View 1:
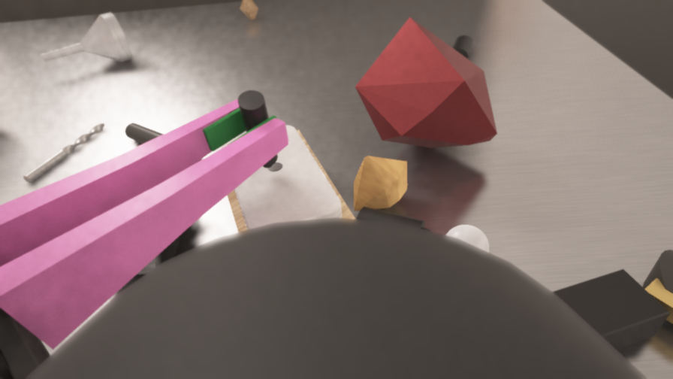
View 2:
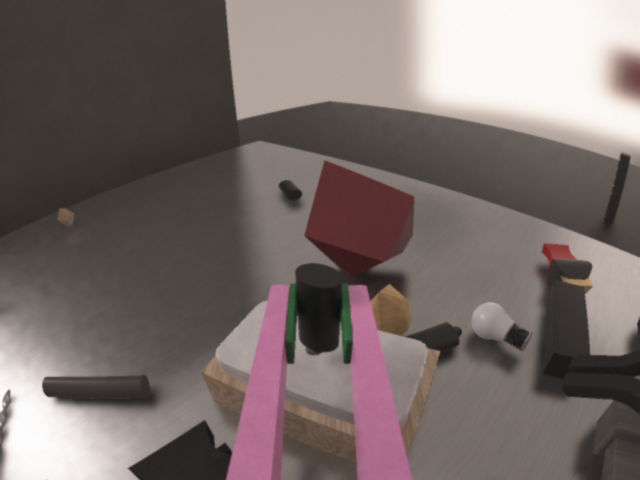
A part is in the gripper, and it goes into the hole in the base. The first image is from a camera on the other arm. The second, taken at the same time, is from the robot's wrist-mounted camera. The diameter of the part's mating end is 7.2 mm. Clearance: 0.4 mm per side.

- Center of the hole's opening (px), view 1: (275, 167)
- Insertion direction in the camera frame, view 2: [0.05, 0.86, 0.51]
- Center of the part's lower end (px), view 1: (268, 165)
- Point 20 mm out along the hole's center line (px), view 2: (311, 312)
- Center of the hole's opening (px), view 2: (314, 348)
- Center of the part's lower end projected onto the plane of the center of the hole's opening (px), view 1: (269, 173)
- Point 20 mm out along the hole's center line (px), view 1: (268, 133)
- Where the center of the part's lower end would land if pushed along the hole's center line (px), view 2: (319, 357)
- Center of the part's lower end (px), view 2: (318, 349)
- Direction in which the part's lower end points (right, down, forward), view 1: [0.08, 0.71, 0.70]
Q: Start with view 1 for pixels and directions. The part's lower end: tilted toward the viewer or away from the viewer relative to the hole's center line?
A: Away
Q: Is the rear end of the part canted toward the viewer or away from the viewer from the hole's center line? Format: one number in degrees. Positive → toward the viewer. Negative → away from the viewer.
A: 4.7
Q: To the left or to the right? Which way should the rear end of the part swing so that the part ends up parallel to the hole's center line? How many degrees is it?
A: 1.4 degrees right
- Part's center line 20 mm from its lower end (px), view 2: (318, 313)
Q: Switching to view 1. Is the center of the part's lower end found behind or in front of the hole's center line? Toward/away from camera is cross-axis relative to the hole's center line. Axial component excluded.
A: In front
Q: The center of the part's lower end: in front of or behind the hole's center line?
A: In front
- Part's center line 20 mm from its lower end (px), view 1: (259, 132)
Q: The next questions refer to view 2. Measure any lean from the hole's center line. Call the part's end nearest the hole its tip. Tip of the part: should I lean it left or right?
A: Right.
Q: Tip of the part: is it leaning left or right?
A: Left.
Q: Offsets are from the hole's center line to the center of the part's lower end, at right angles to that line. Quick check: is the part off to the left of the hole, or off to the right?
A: It's off to the right.
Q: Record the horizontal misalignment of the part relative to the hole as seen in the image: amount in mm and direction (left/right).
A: 1.6 mm right
